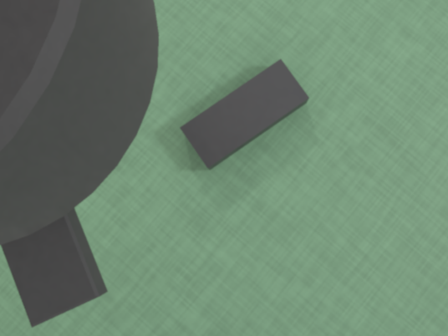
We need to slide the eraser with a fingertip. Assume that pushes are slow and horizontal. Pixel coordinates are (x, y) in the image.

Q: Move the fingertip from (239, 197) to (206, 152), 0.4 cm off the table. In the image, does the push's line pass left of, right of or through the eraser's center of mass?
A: Left of it

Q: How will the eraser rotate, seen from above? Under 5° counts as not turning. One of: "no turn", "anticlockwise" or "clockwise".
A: clockwise
